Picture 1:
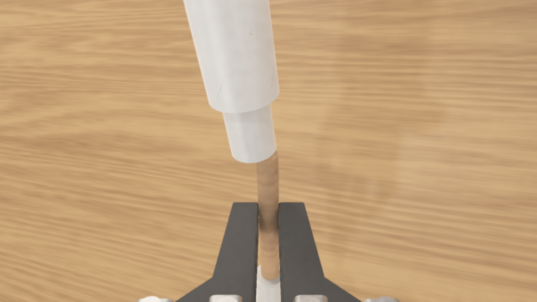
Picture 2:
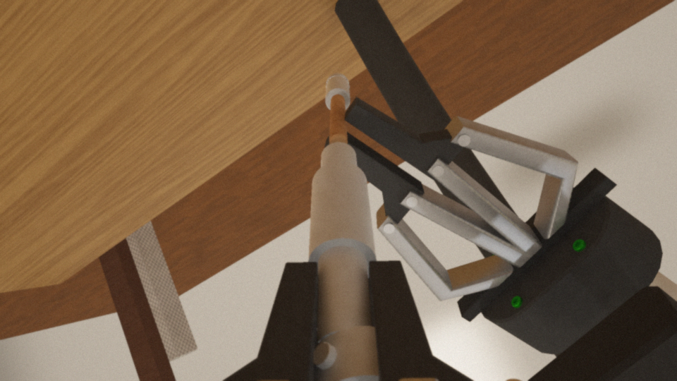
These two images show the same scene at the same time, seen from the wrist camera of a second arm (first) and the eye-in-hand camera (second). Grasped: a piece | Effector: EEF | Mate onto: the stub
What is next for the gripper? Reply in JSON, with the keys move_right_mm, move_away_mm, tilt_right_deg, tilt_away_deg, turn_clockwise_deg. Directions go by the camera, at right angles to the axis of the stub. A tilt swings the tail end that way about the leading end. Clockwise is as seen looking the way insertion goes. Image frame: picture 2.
{"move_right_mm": 0.0, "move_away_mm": -4.2, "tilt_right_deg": -1, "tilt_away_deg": -8, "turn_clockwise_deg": 0}
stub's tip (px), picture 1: [267, 152]
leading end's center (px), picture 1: [254, 150]
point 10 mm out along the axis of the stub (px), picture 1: [266, 119]
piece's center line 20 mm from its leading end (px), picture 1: [241, 81]
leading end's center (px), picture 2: [338, 157]
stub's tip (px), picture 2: [338, 143]
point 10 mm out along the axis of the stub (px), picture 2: [338, 154]
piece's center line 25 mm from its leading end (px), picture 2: [340, 201]
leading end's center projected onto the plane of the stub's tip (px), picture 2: [338, 154]
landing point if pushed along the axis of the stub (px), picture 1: [254, 157]

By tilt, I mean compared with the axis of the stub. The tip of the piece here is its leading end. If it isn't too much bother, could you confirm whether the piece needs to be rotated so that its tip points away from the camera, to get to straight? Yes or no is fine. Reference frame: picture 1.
No

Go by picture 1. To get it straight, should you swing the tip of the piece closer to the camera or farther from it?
closer
